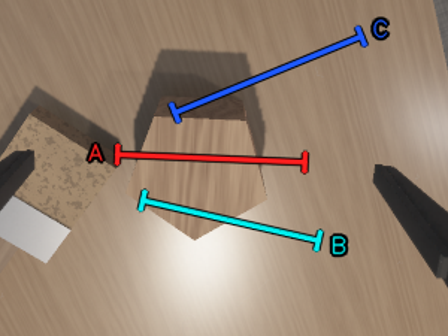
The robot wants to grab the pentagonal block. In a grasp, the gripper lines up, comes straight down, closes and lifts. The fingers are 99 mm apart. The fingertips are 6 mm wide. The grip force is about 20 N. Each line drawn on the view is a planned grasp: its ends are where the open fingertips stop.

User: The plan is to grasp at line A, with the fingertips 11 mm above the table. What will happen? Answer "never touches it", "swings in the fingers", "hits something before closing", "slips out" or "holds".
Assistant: holds
